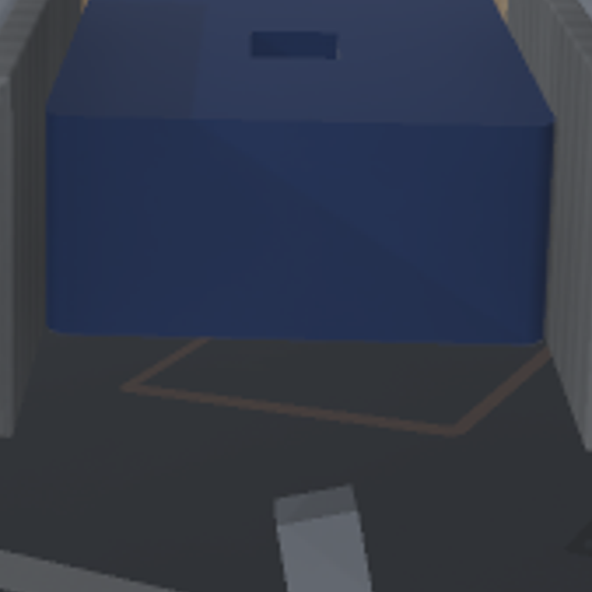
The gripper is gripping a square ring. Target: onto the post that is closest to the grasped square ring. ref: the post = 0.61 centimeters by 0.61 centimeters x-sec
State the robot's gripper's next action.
Tilt the square ring's tail end 11° left and 15° away from the camera, pivoting on its leading end. Roll it 3° counterclockwise, as seen from its tail end. Move the square ring 2 mm left and 3 mm away from the camera. Then push it straight on.
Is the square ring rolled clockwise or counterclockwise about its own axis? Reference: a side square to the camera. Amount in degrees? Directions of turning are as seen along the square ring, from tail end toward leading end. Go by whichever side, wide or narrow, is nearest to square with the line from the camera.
1° counterclockwise
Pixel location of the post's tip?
x=314, y=505
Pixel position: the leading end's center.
x=290, y=237
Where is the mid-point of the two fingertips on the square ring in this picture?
x=292, y=72
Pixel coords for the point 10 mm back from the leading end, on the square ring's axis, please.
x=293, y=109
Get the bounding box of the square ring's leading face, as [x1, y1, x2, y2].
[41, 153, 548, 348]
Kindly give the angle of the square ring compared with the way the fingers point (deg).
90
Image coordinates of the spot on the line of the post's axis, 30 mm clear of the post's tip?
x=244, y=109
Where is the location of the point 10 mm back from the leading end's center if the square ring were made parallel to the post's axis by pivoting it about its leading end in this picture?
x=266, y=104
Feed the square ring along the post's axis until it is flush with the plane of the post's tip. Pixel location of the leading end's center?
x=340, y=514
